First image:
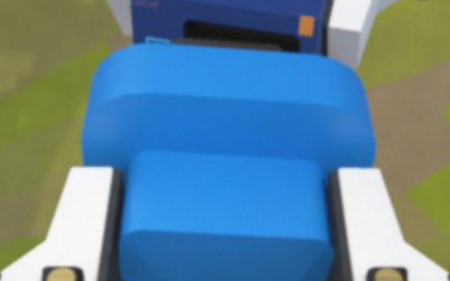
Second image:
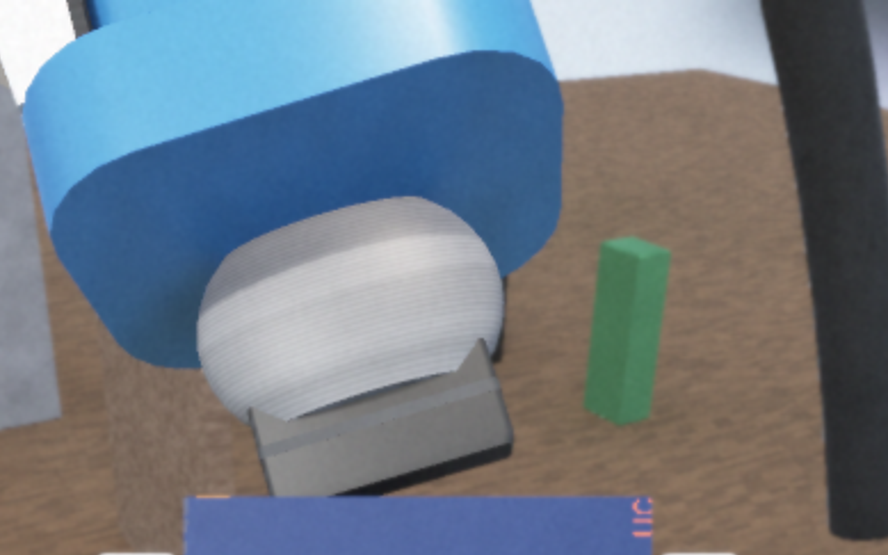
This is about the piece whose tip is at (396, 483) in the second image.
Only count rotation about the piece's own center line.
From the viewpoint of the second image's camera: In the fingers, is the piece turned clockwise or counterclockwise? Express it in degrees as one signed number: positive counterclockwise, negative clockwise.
5
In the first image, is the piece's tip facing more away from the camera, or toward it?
away
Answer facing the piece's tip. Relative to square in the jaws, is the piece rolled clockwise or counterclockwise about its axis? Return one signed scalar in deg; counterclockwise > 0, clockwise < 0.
5
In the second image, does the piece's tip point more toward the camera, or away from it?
toward
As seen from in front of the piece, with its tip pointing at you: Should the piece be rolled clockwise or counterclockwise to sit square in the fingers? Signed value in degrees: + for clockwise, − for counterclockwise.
5
